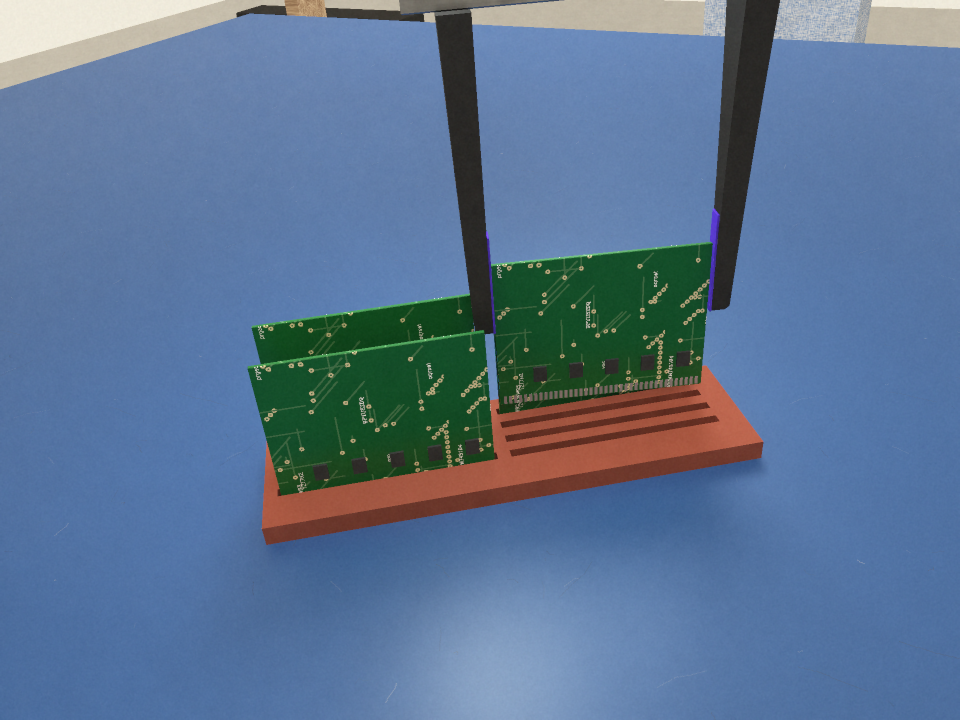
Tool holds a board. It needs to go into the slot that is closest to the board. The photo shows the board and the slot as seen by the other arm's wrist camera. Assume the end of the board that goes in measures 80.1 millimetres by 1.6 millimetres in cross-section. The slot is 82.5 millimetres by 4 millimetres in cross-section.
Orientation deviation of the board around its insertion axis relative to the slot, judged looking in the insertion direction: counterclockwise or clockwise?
clockwise
